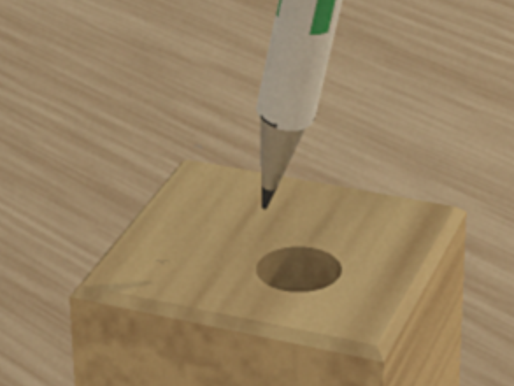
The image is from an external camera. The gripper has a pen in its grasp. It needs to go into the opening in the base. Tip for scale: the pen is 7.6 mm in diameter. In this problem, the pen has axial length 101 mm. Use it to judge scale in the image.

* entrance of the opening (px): (298, 269)
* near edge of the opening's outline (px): (299, 292)
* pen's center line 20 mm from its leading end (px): (290, 91)
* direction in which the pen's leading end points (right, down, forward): [-0.13, 0.78, 0.61]

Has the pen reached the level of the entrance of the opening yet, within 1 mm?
no
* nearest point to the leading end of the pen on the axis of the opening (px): (298, 201)
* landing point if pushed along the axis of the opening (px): (265, 275)
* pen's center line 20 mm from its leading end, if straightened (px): (263, 73)

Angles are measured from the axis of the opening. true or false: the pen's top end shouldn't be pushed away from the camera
false

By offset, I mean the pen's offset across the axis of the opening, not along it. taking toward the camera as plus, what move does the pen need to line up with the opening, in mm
-1.7 mm

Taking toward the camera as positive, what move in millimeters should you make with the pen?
-1.7 mm

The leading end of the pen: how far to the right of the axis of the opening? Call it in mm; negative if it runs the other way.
-4.6

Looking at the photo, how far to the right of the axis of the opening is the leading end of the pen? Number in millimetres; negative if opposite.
-4.6
